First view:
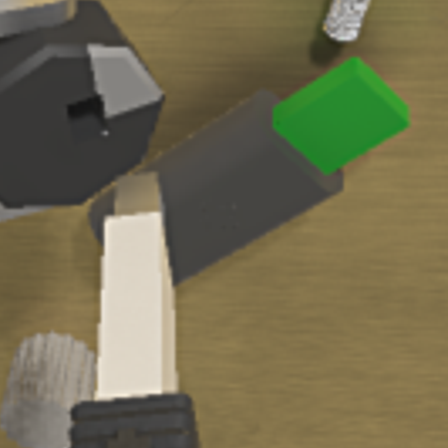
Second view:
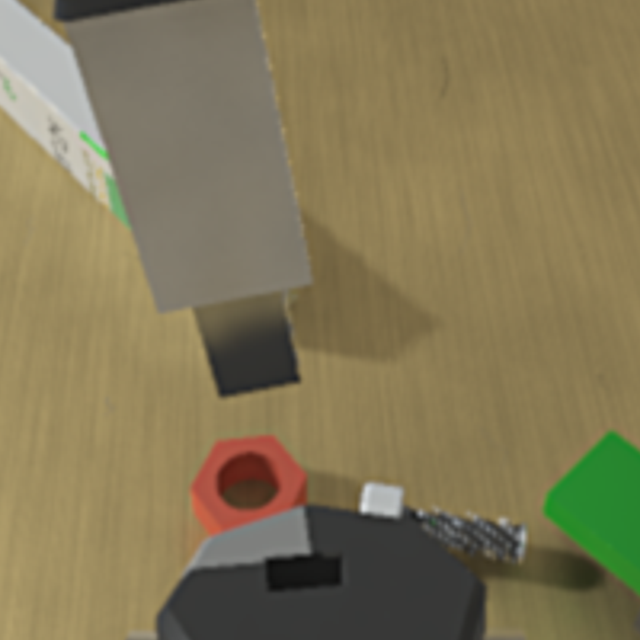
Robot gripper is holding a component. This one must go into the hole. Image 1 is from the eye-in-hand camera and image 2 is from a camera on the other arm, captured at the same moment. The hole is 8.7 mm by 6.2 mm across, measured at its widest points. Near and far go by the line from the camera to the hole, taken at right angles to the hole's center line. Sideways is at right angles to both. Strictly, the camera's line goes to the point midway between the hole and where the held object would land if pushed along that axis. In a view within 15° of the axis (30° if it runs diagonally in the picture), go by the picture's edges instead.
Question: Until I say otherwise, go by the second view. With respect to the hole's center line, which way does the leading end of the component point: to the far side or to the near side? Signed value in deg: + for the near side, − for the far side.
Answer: -20
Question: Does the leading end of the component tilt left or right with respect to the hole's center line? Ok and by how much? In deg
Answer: 8° right
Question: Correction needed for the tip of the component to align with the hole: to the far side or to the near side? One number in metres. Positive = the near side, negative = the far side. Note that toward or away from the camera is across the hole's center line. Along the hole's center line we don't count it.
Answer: 0.0005
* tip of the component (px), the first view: [140, 196]
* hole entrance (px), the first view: [88, 119]
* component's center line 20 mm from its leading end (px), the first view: [140, 286]
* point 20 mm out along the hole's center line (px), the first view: [129, 198]
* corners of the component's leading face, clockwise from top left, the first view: [117, 176], [156, 171], [163, 216], [125, 220]
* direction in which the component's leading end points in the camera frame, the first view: [0.00, -0.47, 0.88]
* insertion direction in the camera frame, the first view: [-0.35, -0.53, 0.77]
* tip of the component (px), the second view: [258, 370]
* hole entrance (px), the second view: [305, 570]
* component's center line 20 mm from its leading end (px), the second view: [220, 225]
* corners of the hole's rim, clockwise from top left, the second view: [264, 556], [341, 549], [348, 585], [267, 592]
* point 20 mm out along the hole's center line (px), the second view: [300, 408]
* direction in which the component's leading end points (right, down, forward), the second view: [0.12, 0.76, 0.64]
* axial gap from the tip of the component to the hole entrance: 0.0245 m
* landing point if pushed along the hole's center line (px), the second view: [267, 570]
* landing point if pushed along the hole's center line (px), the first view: [88, 99]
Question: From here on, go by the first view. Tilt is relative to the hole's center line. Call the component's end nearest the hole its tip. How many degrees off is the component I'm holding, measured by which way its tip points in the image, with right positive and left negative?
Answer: 17°
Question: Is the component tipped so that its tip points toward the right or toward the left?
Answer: Its tip points toward the right.
